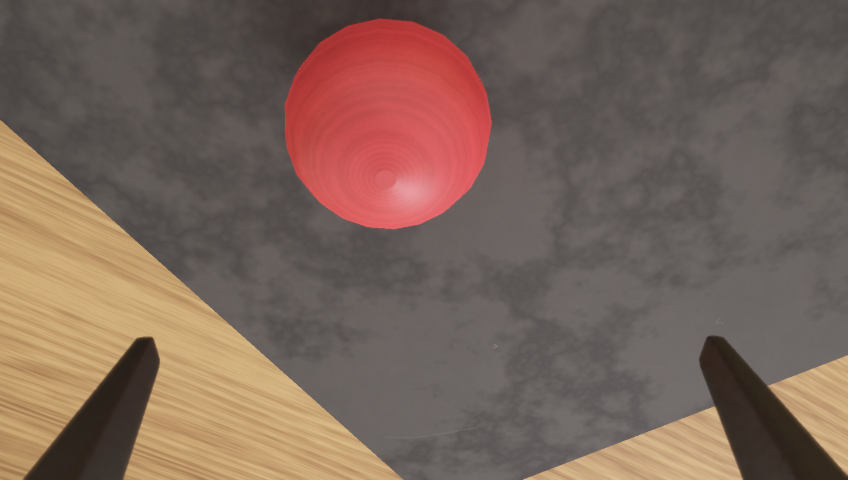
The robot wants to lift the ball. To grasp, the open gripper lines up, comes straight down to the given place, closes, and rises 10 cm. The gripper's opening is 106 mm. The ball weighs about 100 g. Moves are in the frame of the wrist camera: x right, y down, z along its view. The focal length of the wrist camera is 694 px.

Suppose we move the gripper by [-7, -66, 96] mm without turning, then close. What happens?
It's held firmly, and lifts cleanly.

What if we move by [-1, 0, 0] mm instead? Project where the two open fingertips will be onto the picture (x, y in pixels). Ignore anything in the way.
[151, 349] and [697, 348]

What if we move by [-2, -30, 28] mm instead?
[194, 200] and [646, 202]
